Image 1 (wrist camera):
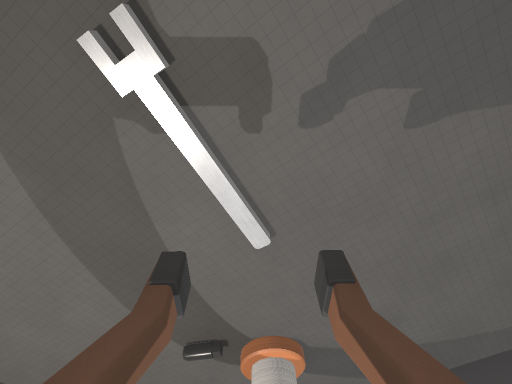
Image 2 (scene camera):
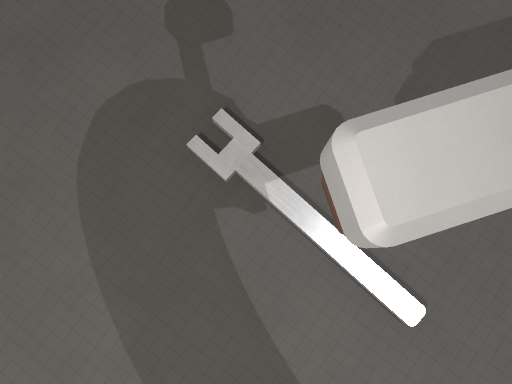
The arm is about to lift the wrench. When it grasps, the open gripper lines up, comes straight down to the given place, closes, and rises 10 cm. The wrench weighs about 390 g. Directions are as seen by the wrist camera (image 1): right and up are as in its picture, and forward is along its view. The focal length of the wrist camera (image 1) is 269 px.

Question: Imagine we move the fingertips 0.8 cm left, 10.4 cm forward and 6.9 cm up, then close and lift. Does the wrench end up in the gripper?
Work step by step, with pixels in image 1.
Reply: Open fingertips: (210, 152) and (279, 151)
Their height above the table: 0.4 cm
Way in: a finger hits the wrench at (199, 166).
Answer: No.
